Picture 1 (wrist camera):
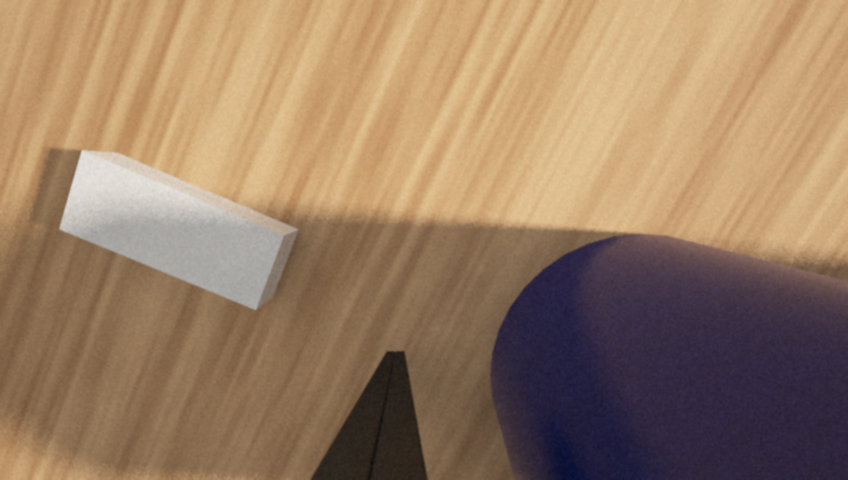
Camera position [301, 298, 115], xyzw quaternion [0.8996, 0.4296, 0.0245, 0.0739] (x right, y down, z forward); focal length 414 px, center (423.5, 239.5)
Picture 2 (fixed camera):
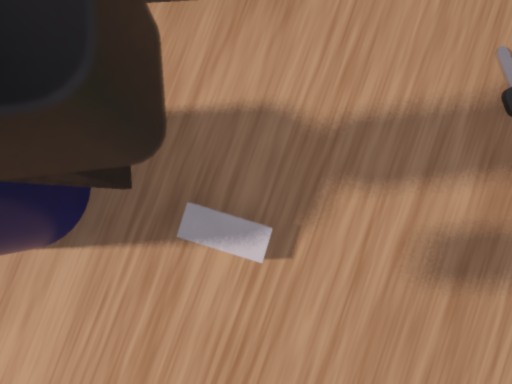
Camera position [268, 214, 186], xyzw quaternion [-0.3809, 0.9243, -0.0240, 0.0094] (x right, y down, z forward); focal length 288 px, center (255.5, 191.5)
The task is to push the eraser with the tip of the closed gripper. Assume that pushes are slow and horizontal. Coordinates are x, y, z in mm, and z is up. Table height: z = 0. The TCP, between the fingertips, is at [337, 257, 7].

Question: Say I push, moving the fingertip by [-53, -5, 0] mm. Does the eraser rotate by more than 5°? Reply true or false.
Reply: true
